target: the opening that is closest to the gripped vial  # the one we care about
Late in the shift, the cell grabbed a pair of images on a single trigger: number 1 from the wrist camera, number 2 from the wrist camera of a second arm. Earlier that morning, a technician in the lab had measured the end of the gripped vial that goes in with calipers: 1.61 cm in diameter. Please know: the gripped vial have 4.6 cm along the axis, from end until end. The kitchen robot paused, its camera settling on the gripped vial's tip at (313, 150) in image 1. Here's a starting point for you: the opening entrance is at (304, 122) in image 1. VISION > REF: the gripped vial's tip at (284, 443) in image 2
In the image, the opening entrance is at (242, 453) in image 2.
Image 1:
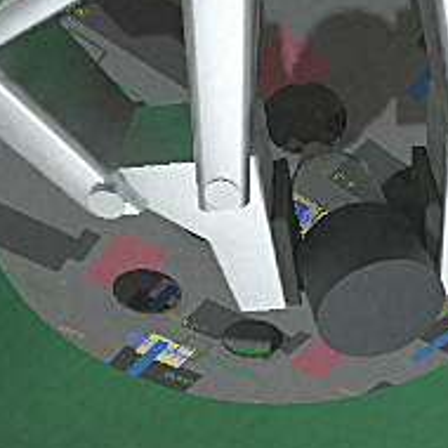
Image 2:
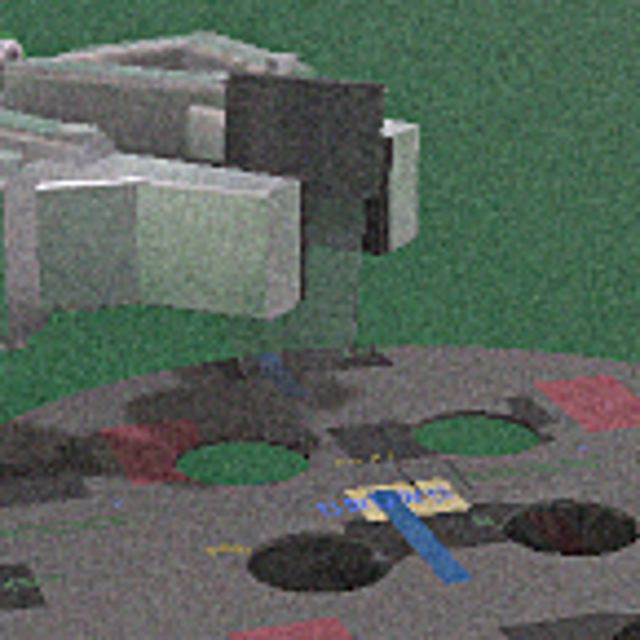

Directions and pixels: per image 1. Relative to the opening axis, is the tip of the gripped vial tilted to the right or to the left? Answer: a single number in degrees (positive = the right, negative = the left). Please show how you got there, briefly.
Tip at (313, 150)
30 mm back along its center line: (353, 243)
If it were straight, that would be at (318, 256)
The difference has a component of 35.3 px to the right
At about 6.11 px/mm, that's 35.3 / 6.11 = 5.8 mm
Its rear end leans asin(5.8 / 30) = 11° that way, so its tip points to the left
Final answer: -11
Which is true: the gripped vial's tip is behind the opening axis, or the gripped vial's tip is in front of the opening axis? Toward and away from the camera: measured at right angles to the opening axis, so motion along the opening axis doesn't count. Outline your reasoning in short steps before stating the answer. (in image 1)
Image 1: tip at (313, 150), opening at (304, 122)
Image 2: tip at (284, 443), opening at (242, 453)
Let g be the gap along the axis, d the offset away from image 1's camera, and s the offset to the right in image 1
s ≈ 1.5 mm
In image 1 it looks 5.5 mm out along the axis: 0.54 g + 0.84 d - 0.01 s = 5.5
In image 2 it looks 1.3 mm out along the axis: 0.92 g - 0.21 d + 0.32 s = 1.3
Solving: g = 2.1 mm, d = 5.2 mm
Final answer: behind
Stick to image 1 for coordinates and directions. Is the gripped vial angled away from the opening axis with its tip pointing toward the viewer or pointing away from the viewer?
away
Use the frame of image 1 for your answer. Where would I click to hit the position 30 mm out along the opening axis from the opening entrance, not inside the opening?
(307, 224)
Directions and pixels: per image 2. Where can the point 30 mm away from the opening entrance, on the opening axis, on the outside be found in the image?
(243, 225)
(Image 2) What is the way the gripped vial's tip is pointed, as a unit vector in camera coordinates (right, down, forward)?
[-0.08, 0.99, 0.12]
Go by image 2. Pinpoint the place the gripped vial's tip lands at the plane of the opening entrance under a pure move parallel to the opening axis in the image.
(284, 458)
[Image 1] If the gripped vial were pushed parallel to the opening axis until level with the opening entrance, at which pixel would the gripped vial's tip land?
(313, 144)
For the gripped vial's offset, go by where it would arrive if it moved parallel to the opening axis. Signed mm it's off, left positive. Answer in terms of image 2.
-5.2 mm
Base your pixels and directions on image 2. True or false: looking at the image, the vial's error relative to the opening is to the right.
True
